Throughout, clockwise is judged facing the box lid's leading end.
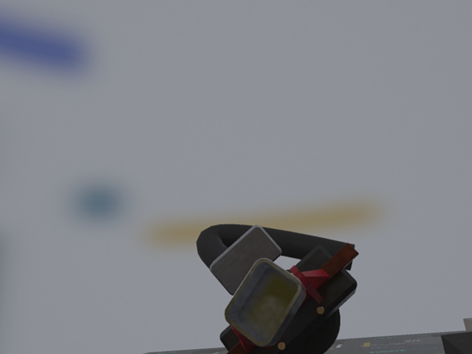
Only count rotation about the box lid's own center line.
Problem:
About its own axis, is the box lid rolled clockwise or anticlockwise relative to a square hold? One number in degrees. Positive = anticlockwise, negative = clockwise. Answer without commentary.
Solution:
15.3
